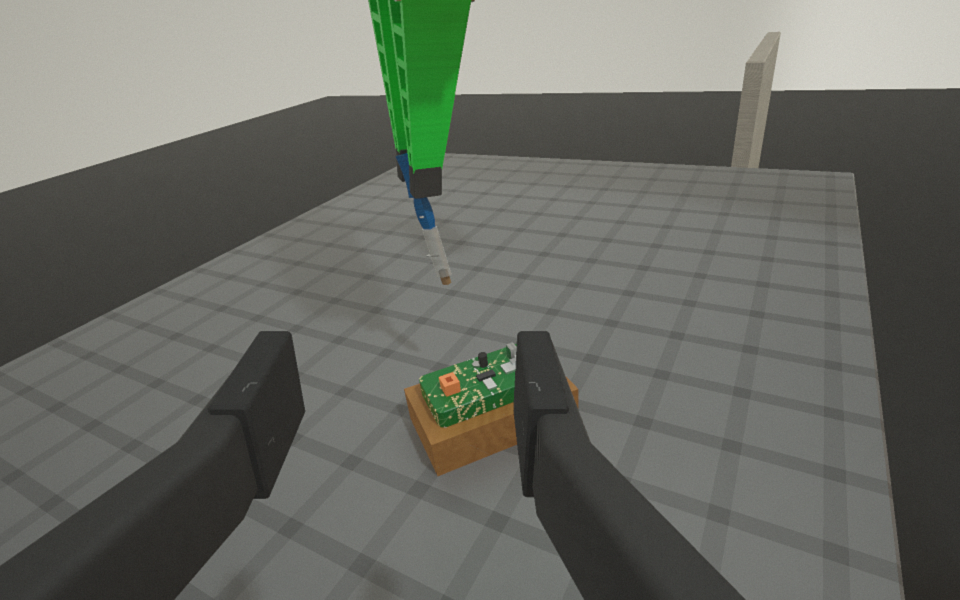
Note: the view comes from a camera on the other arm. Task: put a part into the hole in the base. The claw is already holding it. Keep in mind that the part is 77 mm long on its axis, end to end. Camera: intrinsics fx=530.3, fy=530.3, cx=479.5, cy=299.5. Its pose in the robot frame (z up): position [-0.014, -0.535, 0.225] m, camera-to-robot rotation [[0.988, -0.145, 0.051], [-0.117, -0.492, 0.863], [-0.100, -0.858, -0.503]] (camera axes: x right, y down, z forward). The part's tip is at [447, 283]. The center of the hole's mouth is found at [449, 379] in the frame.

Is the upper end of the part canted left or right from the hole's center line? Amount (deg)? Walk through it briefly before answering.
Tip at [447, 283]
50 mm back along its center line: [421, 202]
If it were straight, that would be at [434, 202]
The difference has a component of 13.3 px left
At about 1.85 px/mm, that's 13.3 / 1.85 = 7.2 mm
Its upper end leans asin(7.2 / 50) = 8° that way, so its tip points right
Final answer: Left, 8°
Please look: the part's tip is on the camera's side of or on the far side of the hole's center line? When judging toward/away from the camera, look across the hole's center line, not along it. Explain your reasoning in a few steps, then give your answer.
Tip at [447, 283], hole at [449, 379]
Gap along the axis ≈ 37.2 mm
Pushed straight in, it lands at [454, 336]
Its miss has a component of 41.6 px away from the camera
Scale that way ≈ 1.0 px/mm
Offset = 41.6 / 1.0 = 41.6 mm
Final answer: Far side
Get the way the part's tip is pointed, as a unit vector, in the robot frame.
[0.15, -0.11, -0.98]
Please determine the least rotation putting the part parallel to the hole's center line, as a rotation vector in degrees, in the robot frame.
[6, 8, 0]
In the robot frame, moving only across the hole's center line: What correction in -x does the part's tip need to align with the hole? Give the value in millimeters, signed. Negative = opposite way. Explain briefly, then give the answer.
Move right ≈ -7.3 mm, along [1.00, 0.02, 0.00]
Move away from the camera ≈ -41.4 mm, along [-0.02, 1.00, 0.00]
x: -7.3 × 1.0 + -41.4 × -0.02 = -6.5 mm
Final answer: 6.5
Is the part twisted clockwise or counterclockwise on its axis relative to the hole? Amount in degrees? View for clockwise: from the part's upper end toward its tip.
Unclear from this view: somewhere between 18° counterclockwise and 65° counterclockwise. A closer look or another angle would help.
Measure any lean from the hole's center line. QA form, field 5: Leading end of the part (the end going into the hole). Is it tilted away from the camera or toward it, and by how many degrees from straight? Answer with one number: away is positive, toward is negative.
-7°
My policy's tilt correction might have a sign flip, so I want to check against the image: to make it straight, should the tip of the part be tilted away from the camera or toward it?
The tip should be tilted away from the camera.
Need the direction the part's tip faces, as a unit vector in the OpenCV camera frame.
[0.26, 0.88, 0.41]
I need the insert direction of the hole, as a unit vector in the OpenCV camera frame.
[0.10, 0.86, 0.50]
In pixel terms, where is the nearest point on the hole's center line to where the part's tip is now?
[439, 323]
